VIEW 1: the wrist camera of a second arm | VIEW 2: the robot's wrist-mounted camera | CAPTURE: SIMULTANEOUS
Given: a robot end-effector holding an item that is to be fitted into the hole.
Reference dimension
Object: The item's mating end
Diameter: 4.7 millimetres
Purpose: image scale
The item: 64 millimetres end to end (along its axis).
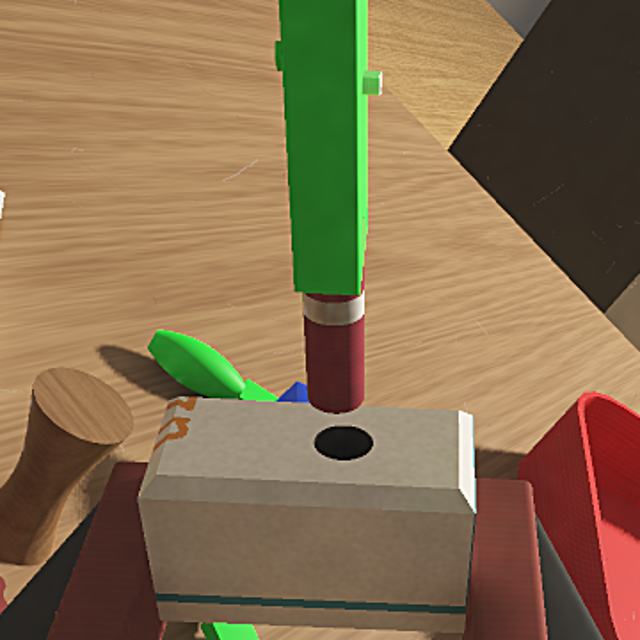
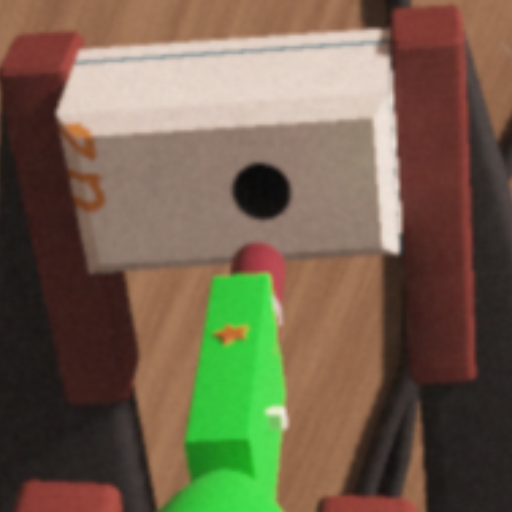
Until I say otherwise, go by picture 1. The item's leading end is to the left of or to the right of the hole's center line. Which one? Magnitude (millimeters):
0.6 mm left

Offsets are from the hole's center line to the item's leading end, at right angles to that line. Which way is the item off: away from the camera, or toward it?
toward

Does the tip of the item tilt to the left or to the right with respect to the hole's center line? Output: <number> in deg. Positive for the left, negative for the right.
0

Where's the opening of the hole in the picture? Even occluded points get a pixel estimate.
(343, 442)

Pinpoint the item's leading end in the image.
(336, 398)

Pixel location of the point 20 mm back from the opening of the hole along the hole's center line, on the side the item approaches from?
(341, 222)

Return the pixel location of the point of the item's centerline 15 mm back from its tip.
(331, 219)

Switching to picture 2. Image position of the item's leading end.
(258, 266)

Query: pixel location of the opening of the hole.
(261, 191)

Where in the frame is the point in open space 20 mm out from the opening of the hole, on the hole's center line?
(247, 303)

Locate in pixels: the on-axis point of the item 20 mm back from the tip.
(242, 389)

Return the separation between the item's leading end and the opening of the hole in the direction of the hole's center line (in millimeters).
6.9

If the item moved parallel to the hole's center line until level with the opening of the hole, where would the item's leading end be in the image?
(262, 230)

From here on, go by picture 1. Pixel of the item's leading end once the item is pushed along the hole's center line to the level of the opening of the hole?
(337, 466)
